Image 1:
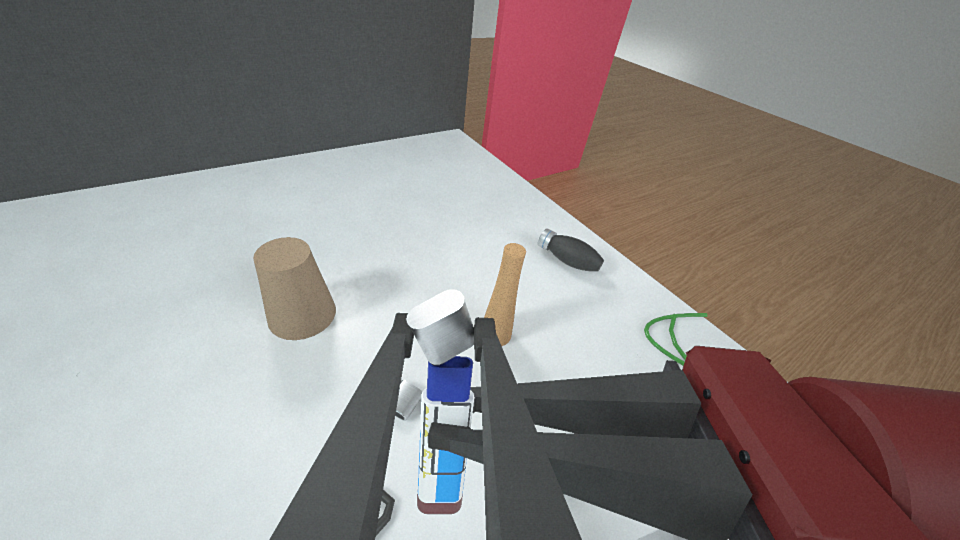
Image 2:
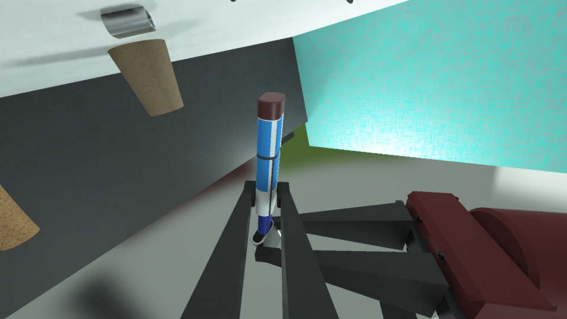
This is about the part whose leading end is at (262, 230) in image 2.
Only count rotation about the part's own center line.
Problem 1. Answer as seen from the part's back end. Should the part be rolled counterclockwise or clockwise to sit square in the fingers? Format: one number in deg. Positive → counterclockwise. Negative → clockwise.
-27
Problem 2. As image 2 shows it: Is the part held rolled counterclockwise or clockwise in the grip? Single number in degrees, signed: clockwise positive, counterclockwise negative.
27
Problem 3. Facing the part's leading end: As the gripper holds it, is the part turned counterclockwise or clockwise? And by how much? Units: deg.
Clockwise, 27 deg
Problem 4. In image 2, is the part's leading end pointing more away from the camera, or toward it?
Toward
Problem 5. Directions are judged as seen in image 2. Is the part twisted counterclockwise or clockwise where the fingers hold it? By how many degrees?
Clockwise, 27 deg
